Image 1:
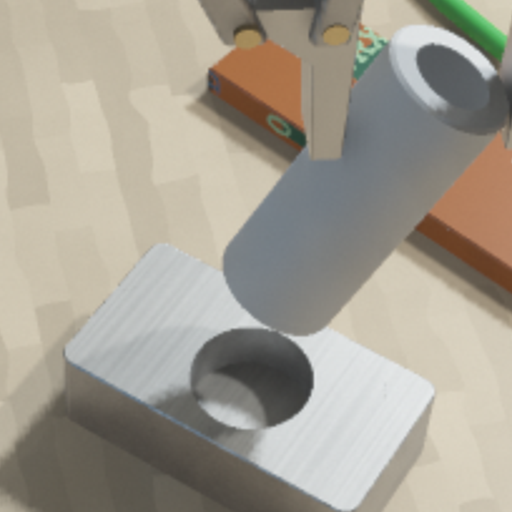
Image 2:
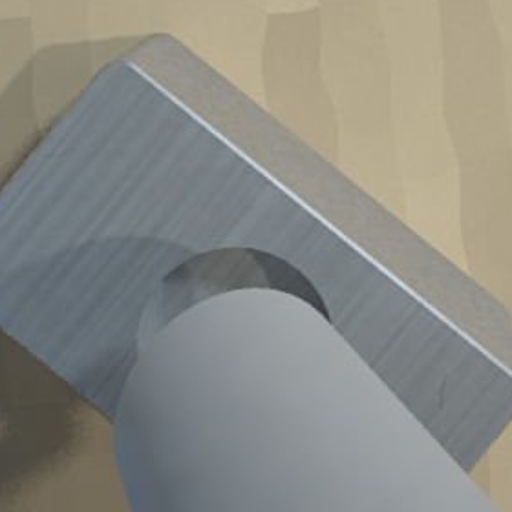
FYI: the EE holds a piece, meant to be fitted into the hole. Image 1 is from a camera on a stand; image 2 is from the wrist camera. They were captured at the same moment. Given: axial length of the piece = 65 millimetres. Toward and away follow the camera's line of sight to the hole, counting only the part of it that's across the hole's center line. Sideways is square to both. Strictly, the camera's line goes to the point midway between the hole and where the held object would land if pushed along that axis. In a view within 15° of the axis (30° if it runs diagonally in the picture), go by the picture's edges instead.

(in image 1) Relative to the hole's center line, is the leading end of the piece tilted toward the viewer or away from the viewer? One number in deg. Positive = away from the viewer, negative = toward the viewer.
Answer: -6
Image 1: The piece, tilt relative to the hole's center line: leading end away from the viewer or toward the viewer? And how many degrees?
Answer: 6° toward
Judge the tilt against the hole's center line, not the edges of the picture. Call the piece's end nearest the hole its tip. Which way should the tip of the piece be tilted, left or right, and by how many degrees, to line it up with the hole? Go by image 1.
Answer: Right, 25 degrees
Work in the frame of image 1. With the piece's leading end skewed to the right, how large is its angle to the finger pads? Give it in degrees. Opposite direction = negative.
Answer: -26
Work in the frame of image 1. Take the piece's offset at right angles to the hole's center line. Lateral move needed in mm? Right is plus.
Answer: -3.7 mm
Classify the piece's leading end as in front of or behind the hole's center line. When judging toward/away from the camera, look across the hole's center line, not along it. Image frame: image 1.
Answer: behind
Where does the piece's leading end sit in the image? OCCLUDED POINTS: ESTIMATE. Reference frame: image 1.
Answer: [279, 283]
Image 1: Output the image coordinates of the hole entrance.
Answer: [252, 377]
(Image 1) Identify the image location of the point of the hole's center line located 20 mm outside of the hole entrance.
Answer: [256, 321]
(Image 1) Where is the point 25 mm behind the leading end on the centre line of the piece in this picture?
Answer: [341, 208]
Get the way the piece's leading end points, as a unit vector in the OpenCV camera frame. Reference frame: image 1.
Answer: [-0.51, 0.59, 0.63]
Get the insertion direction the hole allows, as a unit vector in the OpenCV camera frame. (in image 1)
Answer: [-0.09, 0.61, 0.78]
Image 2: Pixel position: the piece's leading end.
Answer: [236, 410]
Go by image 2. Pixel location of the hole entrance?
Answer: [235, 346]
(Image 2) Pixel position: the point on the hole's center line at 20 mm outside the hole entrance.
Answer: [203, 425]
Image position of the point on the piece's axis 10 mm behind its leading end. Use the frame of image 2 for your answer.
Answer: [263, 455]
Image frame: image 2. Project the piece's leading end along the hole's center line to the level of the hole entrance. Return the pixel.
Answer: [271, 309]
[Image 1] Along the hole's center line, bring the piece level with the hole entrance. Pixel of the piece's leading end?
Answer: [271, 356]
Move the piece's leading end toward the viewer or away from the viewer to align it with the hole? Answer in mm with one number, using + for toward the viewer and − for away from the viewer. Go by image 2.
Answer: -6.3
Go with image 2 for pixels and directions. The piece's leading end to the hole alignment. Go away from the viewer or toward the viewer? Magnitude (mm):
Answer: 6.3 mm away
